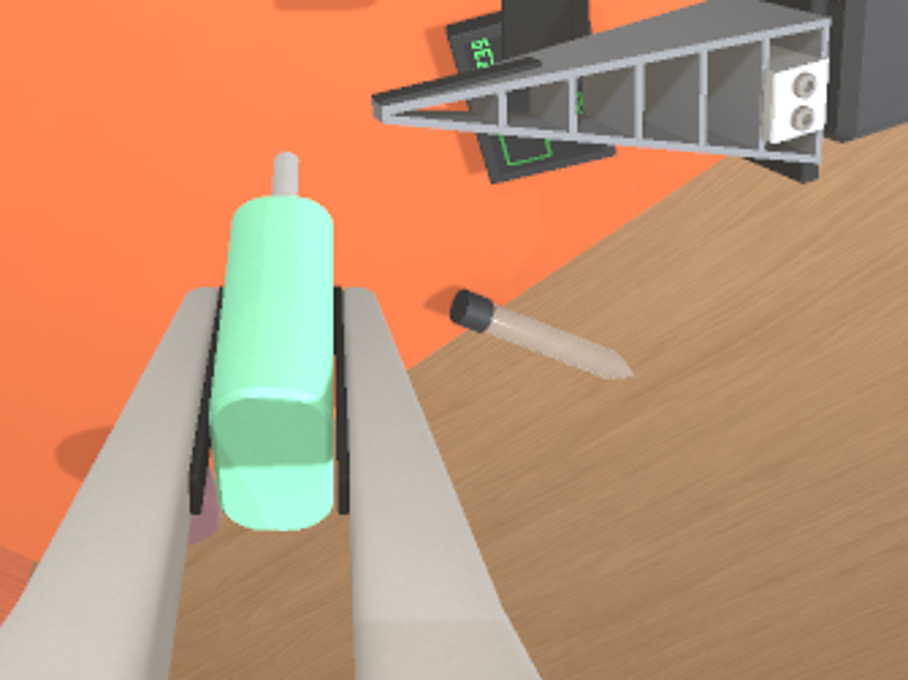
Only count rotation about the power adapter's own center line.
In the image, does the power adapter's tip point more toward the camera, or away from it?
away
